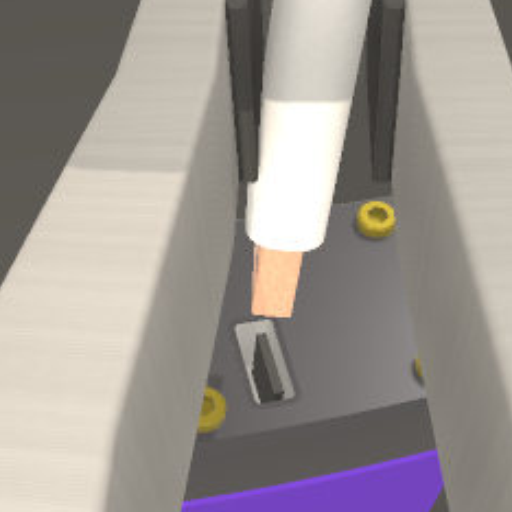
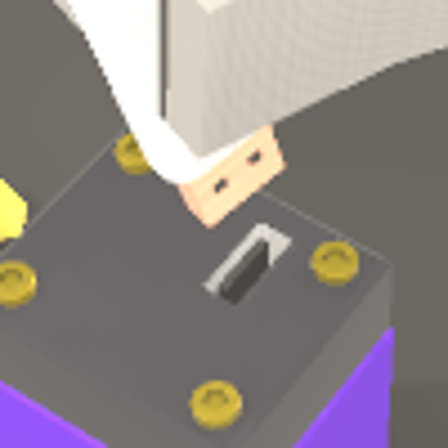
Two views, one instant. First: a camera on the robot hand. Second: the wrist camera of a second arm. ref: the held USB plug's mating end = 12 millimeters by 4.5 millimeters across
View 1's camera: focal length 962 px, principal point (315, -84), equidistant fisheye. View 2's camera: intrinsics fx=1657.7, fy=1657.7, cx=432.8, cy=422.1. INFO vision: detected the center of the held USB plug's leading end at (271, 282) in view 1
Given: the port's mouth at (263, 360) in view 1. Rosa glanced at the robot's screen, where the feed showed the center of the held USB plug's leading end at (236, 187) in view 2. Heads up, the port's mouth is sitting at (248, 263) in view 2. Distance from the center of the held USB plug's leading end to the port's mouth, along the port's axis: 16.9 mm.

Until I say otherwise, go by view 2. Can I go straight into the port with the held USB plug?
No. Swing the held USB plug's tail end 11° right and 4° farther from the camera, pivoting on its tip. Roll it 16° counterclockwise, as seen from its tail end. Move the held USB plug 0.7 mm right and 0.8 mm farther from the camera. Then push it straight in.
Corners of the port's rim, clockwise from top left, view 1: (233, 324), (271, 318), (295, 397), (256, 404)
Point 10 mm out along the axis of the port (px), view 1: (269, 320)
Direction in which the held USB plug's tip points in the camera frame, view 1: [-0.15, 0.92, 0.36]
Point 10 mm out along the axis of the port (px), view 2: (244, 216)
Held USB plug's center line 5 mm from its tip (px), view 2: (227, 163)
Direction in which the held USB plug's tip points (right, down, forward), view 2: [0.12, 0.42, 0.90]
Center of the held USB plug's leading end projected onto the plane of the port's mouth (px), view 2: (242, 268)
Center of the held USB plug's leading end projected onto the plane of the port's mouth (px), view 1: (262, 353)
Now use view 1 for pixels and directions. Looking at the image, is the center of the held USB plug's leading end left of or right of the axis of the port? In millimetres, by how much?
0.3 mm left
